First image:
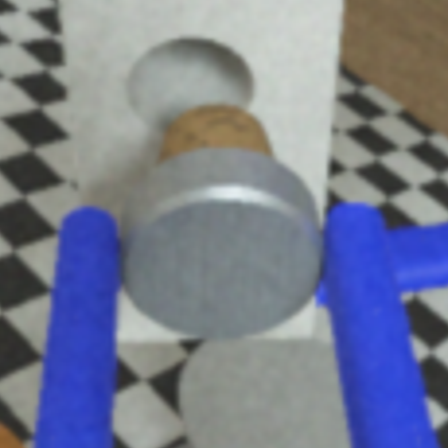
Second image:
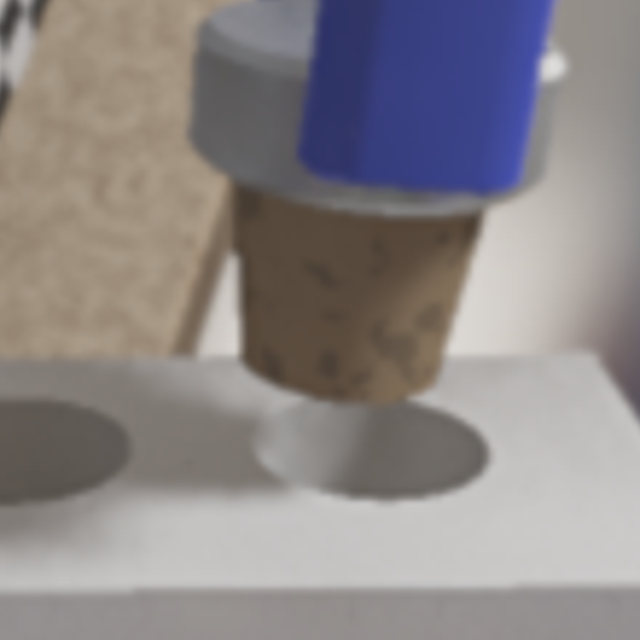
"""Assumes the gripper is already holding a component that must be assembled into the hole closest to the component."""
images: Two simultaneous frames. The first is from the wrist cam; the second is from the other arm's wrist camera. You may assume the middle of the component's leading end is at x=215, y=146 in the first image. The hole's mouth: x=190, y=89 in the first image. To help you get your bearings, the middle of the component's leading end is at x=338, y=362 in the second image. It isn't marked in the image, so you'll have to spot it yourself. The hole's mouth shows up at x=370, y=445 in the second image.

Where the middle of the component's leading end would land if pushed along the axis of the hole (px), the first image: x=213, y=107

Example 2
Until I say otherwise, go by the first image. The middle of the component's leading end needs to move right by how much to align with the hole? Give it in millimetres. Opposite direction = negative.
-3.4

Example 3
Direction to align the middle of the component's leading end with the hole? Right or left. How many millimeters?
3.4 mm left

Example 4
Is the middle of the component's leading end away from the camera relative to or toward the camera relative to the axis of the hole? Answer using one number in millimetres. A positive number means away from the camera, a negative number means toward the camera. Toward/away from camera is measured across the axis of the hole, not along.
3.7

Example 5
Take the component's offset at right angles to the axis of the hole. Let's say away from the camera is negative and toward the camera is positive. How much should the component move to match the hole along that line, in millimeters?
+3.7 mm

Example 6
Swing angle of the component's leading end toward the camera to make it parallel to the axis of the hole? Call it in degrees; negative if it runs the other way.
4

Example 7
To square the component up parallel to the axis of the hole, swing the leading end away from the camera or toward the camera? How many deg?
4 deg toward
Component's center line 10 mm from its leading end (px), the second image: x=352, y=243
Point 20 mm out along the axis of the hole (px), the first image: x=193, y=178
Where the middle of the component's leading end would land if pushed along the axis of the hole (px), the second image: x=333, y=465
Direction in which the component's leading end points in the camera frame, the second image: [-0.06, 0.92, 0.38]
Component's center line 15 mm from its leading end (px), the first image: x=219, y=213
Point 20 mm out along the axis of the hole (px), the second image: x=384, y=218
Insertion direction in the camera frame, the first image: [-0.01, -0.62, 0.78]
